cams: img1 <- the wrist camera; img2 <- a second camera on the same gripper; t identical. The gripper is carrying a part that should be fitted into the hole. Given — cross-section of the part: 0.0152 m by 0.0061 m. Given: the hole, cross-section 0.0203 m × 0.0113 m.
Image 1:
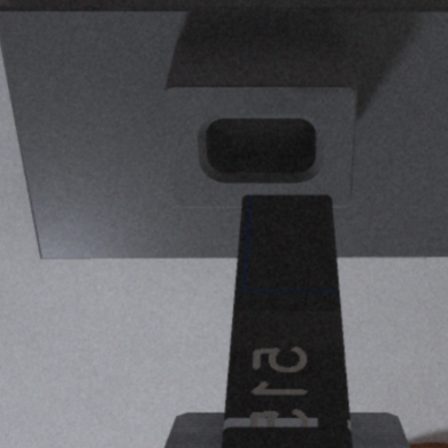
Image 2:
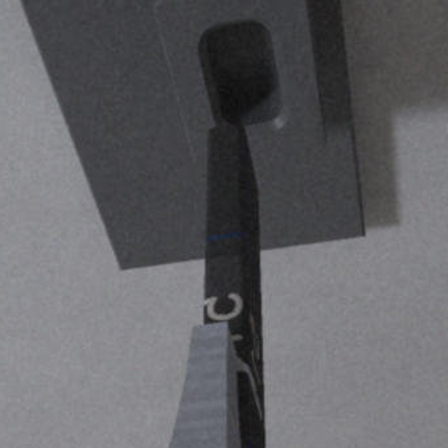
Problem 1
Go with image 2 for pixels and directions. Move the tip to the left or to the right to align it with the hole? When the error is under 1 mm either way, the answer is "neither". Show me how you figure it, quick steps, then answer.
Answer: Tip at [233, 162], hole at [245, 80]
Gap along the axis ≈ 16.1 mm
Pushed straight in, it lands at [233, 105]
Its miss has a component of 12.5 px to the left
Scale that way ≈ 5.67 px/mm
Offset = 12.5 / 5.67 = 2.2 mm
Answer: right

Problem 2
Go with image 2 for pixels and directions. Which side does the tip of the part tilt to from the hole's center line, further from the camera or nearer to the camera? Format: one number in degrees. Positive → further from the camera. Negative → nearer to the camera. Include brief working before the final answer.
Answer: Tip at [233, 162]
30 mm back along its center line: [234, 286]
If it were straight, that would be at [235, 288]
The difference has a component of 2.0 px nearer to the camera
At about 4.81 px/mm, that's 2.0 / 4.81 = 0.4 mm
Its back end leans asin(0.4 / 30) = 1° that way, so its tip points further from the camera
Answer: +1

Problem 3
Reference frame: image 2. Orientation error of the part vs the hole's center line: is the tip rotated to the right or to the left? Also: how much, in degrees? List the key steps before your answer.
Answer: Tip at [233, 162]
30 mm back along its center line: [234, 286]
If it were straight, that would be at [235, 288]
The difference has a component of 0.7 px to the left
At about 6.71 px/mm, that's 0.7 / 6.71 = 0.1 mm
Its back end leans asin(0.1 / 30) = 0° that way
Answer: 0 degrees

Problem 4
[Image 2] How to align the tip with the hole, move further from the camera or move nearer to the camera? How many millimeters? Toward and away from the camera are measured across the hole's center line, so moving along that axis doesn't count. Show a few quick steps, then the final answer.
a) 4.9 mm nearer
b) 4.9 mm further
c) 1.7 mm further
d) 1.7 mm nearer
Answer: Image 2: tip at [233, 162], hole at [245, 80]
Image 1: tip at [287, 209], hole at [261, 149]
Let g be the gap along the axis, d the offset away from image 2's camera, and s the offset to the right in image 2
s ≈ -2.2 mm
In image 2 it looks 13.0 mm out along the axis: 0.55 g + 0.84 d + 0.01 s = 13.0
In image 1 it looks 4.6 mm across the axis (right is positive): 0.99 d + 0.13 s = 4.6
Solving: g = 16.1 mm, d = 4.9 mm
Answer: a
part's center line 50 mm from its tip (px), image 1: [287, 422]
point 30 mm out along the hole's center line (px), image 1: [259, 239]
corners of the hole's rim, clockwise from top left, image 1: [204, 121], [317, 121], [315, 176], [207, 176]
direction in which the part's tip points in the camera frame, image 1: [0.00, -0.56, 0.83]
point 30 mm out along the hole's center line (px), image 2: [248, 192]
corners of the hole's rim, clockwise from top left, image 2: [201, 34], [268, 22], [285, 123], [224, 133]
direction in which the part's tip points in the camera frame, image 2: [0.00, -0.77, 0.64]
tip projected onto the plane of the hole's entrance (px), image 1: [285, 163]

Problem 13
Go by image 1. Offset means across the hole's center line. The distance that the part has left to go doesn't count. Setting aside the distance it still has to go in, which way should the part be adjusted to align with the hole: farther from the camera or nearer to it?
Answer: Nearer

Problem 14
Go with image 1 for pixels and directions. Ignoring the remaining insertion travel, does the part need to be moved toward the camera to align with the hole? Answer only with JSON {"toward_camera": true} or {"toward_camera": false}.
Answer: {"toward_camera": true}
